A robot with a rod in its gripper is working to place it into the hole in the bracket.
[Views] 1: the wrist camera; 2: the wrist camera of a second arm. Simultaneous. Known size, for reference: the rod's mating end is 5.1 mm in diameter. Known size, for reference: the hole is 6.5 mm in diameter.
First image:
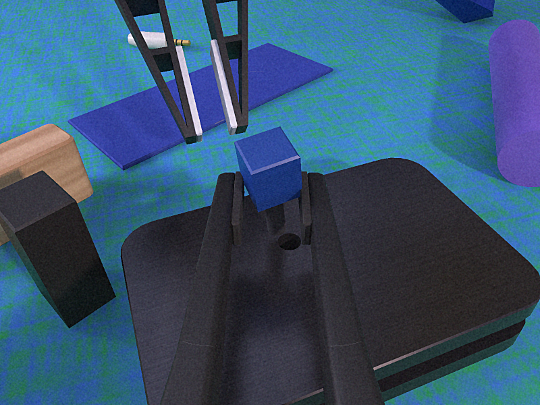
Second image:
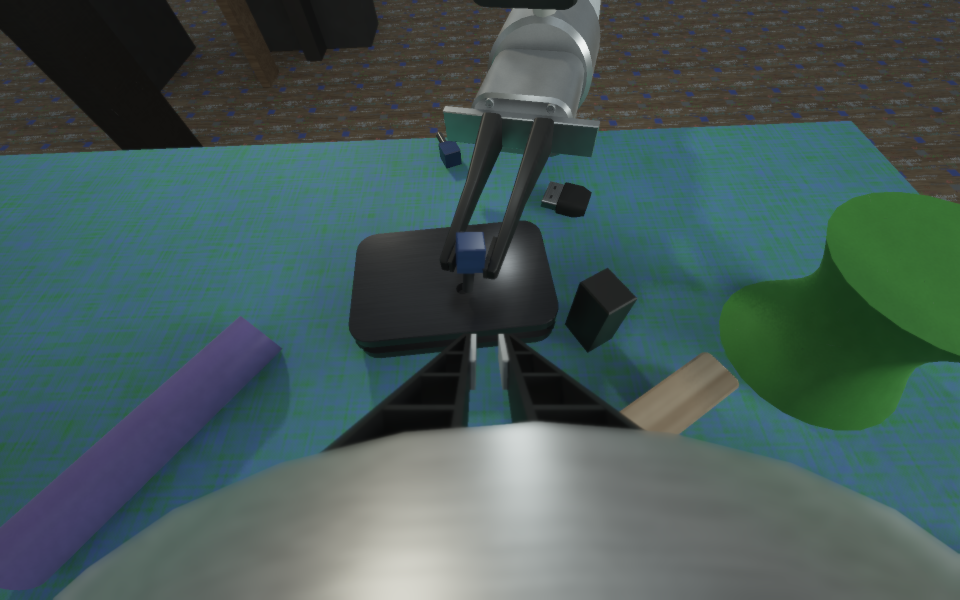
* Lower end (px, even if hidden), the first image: (276, 229)
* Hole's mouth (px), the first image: (289, 241)
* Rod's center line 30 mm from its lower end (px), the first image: (266, 149)
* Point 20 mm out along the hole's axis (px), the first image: (289, 184)
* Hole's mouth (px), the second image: (462, 288)
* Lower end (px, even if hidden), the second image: (467, 289)
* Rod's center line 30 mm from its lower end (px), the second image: (470, 241)
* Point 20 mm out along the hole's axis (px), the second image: (459, 263)
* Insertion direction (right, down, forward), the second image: [0.04, 0.52, 0.85]
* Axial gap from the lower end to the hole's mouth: 3 mm
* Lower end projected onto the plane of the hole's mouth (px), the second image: (468, 293)
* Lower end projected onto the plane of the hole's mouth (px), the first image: (277, 236)
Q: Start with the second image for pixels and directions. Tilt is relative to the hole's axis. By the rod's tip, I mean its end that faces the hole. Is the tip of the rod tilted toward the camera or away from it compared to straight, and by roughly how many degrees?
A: Toward the camera, 7°
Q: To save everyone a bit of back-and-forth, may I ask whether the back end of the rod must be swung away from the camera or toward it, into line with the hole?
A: Toward
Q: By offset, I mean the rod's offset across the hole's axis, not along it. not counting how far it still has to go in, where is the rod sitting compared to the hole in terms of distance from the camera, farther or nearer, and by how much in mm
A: nearer, 3 mm
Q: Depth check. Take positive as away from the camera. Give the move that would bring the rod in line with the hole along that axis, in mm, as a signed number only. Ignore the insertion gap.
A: +3
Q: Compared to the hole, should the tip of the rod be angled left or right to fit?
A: Right.
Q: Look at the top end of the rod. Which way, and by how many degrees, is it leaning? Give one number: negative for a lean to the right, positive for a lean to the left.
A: -7°
